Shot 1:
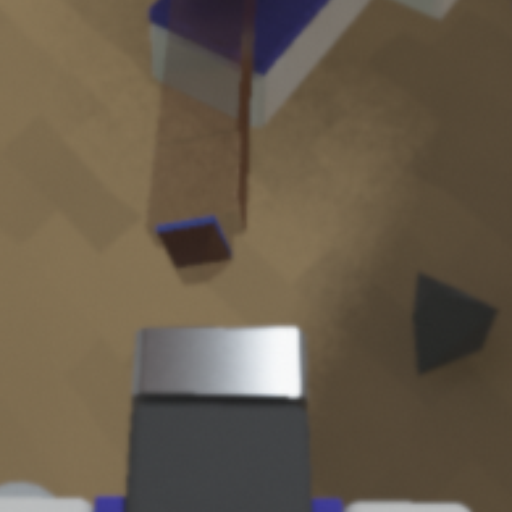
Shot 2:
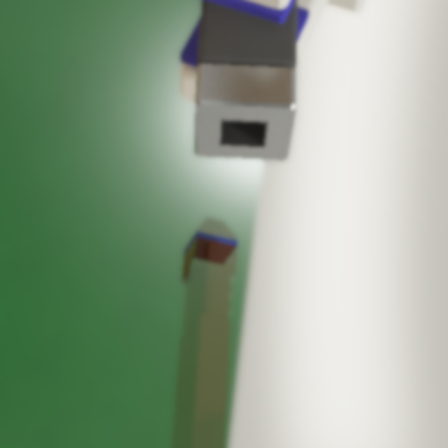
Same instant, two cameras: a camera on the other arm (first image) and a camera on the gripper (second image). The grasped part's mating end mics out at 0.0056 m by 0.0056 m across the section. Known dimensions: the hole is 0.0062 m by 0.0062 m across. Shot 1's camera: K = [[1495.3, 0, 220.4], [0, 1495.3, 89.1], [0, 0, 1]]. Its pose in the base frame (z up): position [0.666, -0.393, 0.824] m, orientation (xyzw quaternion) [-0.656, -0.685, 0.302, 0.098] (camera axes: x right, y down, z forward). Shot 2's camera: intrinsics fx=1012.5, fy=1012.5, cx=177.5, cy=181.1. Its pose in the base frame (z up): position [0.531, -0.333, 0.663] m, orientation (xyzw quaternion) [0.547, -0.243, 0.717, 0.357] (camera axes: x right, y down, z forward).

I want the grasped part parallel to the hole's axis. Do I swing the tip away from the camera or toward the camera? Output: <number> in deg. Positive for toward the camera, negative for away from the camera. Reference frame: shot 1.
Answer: -1

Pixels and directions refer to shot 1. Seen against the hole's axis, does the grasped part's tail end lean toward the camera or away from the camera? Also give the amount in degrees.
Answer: 1° away

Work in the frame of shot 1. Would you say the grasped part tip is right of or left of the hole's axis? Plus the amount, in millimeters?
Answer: 2.6 mm left

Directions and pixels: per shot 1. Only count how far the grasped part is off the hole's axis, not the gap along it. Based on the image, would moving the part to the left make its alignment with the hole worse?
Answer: Yes

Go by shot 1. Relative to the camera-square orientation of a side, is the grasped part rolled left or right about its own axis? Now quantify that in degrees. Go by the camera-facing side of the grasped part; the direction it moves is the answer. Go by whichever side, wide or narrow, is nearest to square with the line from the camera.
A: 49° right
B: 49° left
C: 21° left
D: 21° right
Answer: C

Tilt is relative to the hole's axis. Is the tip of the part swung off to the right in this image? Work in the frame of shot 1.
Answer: No.

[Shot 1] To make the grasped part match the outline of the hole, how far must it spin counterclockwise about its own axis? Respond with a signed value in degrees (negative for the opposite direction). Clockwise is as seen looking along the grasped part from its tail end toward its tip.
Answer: 18

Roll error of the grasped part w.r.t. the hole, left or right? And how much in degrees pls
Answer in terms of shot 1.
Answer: 18° left

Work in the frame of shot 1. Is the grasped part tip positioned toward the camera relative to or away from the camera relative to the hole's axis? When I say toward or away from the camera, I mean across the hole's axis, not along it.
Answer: away

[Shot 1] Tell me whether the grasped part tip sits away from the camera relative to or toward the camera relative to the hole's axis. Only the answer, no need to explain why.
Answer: away
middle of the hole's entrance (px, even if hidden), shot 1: [220, 373]
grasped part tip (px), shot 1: [192, 276]
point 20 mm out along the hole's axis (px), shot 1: [222, 190]
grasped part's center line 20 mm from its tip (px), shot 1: [204, 118]
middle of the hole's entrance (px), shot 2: [243, 133]
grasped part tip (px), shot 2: [212, 223]
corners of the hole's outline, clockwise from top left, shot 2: [221, 119], [267, 122], [264, 147], [220, 145]
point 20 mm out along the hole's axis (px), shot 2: [238, 262]
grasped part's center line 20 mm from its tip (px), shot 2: [202, 361]
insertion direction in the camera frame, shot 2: [0.06, -0.85, 0.53]
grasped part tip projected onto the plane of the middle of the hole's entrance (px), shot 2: [216, 143]
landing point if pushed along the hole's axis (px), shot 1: [188, 397]
